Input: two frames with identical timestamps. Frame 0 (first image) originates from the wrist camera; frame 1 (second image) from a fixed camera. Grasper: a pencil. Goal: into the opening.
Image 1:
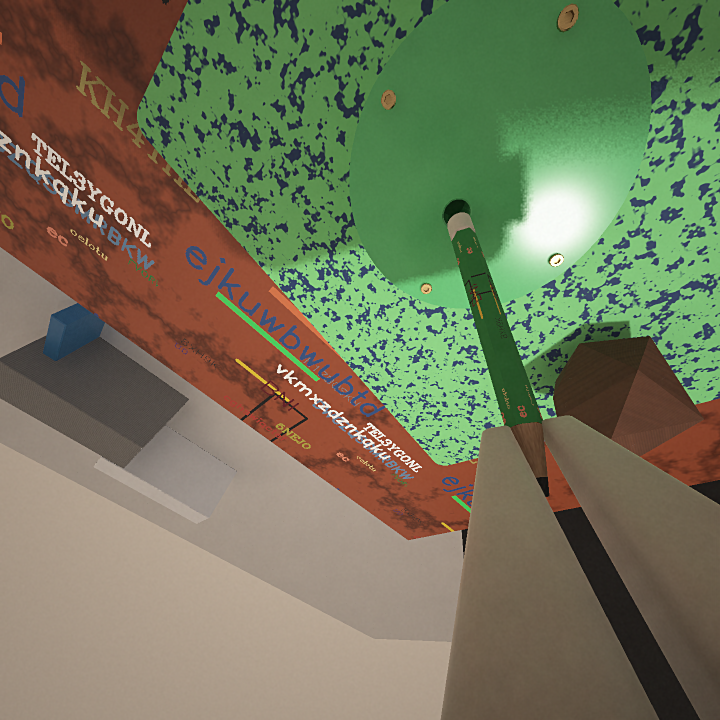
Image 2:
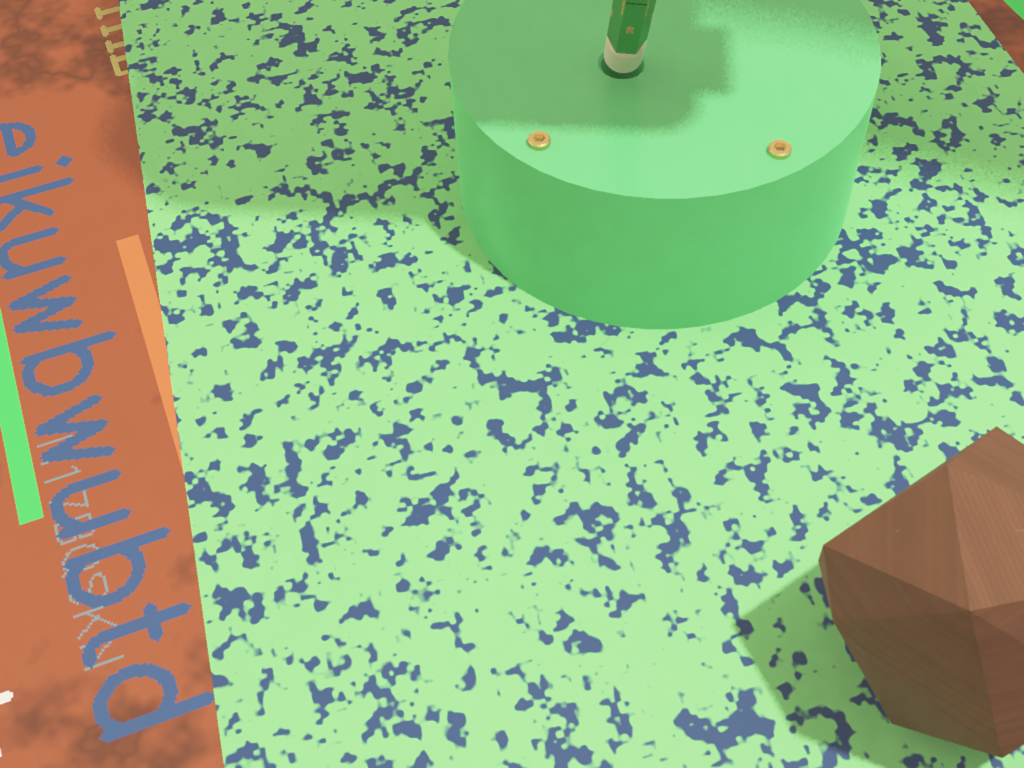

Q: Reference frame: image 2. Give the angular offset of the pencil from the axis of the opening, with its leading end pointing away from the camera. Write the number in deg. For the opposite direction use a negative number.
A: 25.9

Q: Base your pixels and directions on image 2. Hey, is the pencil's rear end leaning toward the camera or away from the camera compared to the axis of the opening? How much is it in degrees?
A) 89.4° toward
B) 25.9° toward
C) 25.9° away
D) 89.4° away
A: B

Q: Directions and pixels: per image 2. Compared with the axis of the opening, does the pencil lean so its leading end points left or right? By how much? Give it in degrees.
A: Left, 4.0°

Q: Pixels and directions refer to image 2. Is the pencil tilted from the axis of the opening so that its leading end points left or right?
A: Left

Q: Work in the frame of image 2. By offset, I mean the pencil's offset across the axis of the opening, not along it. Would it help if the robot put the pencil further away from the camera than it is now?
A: Yes

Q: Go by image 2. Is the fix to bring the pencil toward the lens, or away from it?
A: Away from the lens, 3 mm.
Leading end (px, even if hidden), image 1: (458, 221)
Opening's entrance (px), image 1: (456, 214)
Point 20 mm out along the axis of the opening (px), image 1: (460, 223)
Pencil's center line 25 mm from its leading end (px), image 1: (470, 259)
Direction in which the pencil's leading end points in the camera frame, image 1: [-0.03, -0.86, 0.51]
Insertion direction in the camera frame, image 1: [0.20, -0.58, 0.79]
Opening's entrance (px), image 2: (622, 62)
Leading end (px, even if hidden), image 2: (622, 56)
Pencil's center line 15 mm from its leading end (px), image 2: (628, 30)
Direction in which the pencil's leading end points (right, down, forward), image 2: [0.00, 0.17, 0.99]
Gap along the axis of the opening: 4 mm
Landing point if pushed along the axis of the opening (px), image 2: (622, 69)
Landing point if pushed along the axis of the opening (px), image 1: (457, 219)

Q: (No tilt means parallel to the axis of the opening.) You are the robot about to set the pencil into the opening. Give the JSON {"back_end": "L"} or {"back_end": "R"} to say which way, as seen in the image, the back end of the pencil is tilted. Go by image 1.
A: {"back_end": "R"}
